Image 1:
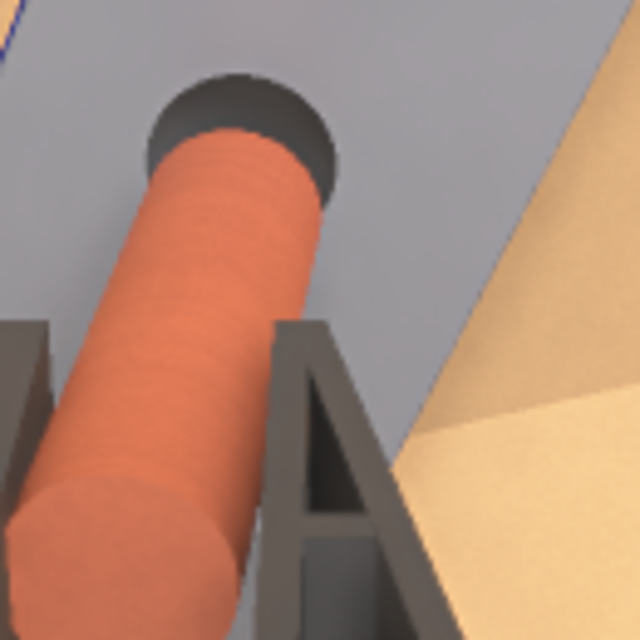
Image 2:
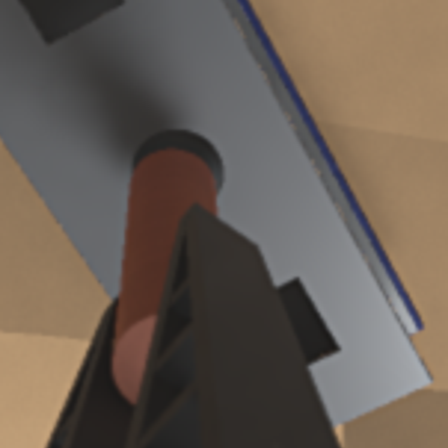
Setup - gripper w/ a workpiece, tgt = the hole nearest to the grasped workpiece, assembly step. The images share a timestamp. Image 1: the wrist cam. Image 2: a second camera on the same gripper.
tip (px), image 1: [232, 215]
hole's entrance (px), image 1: [241, 166]
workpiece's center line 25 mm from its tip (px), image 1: [194, 338]
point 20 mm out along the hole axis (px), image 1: [222, 258]
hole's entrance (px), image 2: [177, 173]
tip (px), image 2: [172, 190]
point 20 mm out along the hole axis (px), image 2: [173, 217]
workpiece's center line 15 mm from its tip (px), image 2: [172, 223]
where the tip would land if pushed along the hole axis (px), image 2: [174, 170]
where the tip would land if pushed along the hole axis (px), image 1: [241, 174]
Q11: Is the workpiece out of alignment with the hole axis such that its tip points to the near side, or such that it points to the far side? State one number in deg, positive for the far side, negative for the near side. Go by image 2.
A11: +1
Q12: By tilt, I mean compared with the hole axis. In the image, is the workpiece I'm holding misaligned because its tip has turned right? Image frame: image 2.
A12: No
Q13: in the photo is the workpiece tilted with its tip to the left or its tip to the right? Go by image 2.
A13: left
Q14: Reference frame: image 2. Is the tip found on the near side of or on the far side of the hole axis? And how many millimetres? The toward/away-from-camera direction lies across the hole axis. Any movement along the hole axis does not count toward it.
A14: near side, 0.4 mm
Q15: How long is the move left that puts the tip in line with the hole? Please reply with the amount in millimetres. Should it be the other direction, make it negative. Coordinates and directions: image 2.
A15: -0.6
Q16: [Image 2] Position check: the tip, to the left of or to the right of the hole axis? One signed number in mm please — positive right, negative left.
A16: -0.6
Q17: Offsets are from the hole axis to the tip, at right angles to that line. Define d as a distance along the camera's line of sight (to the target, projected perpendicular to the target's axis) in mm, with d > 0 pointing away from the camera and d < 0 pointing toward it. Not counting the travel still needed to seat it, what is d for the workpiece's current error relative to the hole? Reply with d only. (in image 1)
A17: 0.8
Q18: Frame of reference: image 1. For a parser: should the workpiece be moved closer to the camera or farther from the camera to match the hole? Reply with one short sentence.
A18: It should be moved closer to the camera.
